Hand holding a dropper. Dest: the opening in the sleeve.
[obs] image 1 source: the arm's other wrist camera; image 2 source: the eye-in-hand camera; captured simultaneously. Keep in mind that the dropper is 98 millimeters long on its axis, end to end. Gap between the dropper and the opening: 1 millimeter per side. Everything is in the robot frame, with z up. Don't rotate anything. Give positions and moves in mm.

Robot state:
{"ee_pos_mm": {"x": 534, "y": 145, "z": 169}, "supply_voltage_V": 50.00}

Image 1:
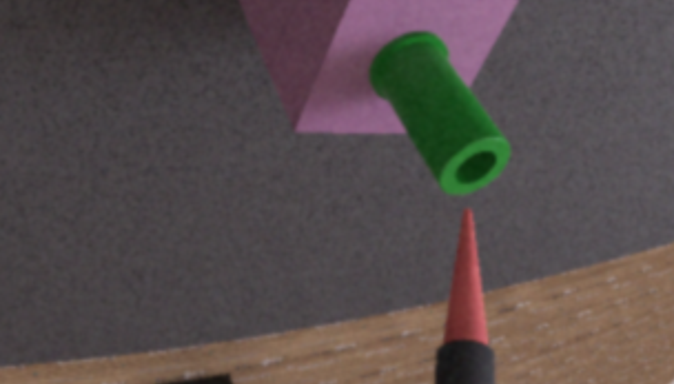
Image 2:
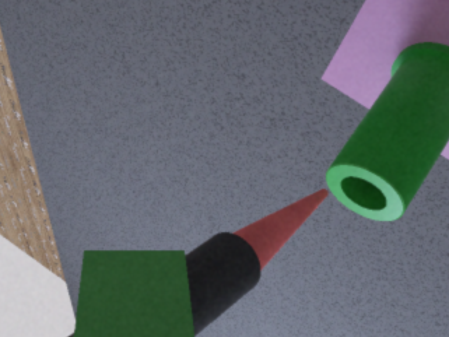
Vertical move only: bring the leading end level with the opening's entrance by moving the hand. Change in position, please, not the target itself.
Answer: {"x": 0, "y": 0, "z": -8}

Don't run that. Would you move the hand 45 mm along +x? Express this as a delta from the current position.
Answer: {"x": 45, "y": 0, "z": 0}
